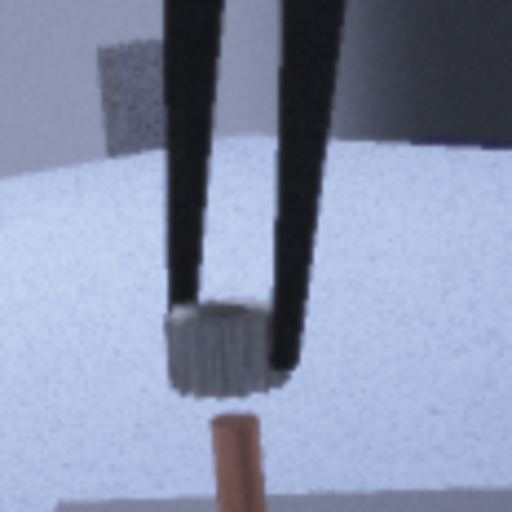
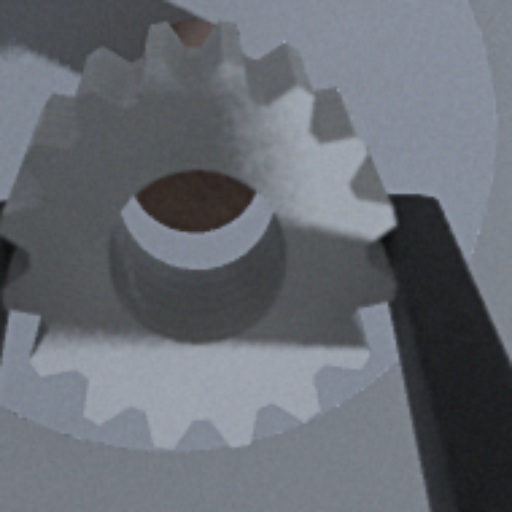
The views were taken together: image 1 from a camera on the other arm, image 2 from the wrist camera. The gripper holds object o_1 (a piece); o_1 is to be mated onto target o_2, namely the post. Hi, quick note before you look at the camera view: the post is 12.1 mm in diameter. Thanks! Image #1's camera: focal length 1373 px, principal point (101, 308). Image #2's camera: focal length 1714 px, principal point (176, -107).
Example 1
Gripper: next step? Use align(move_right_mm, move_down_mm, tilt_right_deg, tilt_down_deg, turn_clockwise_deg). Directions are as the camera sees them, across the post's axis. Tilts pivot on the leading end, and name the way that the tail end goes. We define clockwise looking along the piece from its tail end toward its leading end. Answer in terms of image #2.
align(-0.2, 0.4, 0, 0, 0)
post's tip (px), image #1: (234, 419)
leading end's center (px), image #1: (229, 381)
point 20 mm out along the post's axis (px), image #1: (227, 341)
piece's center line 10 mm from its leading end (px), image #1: (226, 342)
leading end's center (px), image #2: (197, 192)
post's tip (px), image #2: (194, 167)
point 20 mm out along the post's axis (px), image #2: (195, 232)
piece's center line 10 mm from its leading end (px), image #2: (197, 227)
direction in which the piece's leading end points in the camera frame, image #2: [0.01, -0.10, 1.00]
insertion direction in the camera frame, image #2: [0.01, -0.10, 1.00]
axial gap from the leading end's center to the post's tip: 10 mm
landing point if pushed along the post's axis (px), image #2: (196, 163)
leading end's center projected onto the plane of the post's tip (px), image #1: (232, 419)
